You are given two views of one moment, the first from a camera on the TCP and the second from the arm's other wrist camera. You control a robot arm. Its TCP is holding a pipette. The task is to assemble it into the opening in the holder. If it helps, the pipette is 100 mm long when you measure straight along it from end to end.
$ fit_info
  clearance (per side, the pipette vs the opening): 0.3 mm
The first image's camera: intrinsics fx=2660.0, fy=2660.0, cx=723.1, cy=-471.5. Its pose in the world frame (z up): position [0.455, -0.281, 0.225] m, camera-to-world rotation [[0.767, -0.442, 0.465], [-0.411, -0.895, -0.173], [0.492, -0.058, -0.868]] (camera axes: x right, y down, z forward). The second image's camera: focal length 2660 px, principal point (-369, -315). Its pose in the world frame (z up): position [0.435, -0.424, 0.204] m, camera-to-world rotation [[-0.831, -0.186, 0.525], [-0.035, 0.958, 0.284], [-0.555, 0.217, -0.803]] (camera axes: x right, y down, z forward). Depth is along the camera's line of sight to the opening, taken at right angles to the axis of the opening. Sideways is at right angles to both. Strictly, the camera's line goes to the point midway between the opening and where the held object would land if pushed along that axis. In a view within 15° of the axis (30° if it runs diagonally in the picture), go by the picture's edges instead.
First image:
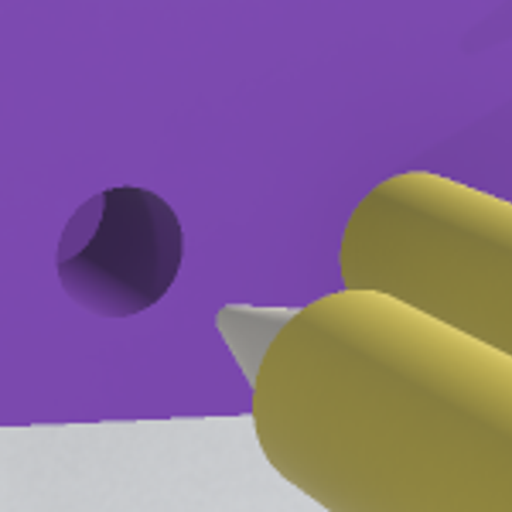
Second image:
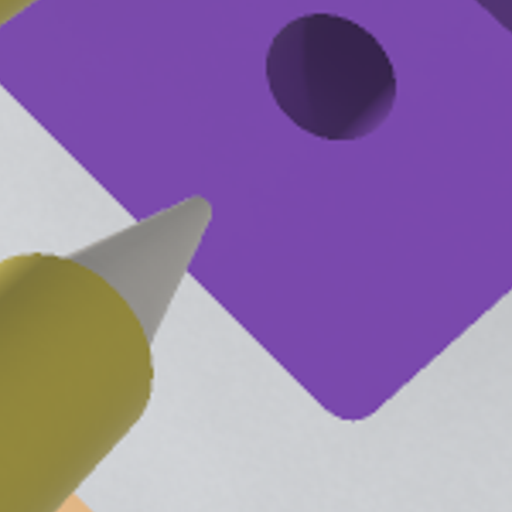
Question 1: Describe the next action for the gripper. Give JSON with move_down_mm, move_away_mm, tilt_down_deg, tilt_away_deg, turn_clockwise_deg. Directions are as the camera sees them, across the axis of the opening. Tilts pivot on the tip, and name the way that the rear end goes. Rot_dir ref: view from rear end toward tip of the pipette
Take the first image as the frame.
{"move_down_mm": -0.1, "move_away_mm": 0.2, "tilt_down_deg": 0, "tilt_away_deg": 0, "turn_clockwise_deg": 0}
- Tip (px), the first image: (229, 319)
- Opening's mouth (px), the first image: (120, 252)
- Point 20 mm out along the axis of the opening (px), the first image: (208, 304)
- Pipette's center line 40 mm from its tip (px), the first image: (478, 471)
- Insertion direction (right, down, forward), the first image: [-0.49, 0.06, 0.87]
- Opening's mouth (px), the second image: (330, 77)
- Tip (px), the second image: (199, 209)
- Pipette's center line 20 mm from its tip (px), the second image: (67, 339)
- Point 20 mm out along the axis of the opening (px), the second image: (225, 179)
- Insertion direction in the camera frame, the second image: [0.56, -0.22, 0.80]
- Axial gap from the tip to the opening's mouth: 25 mm
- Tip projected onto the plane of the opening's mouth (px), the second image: (332, 79)
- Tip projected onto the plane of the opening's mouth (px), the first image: (117, 252)
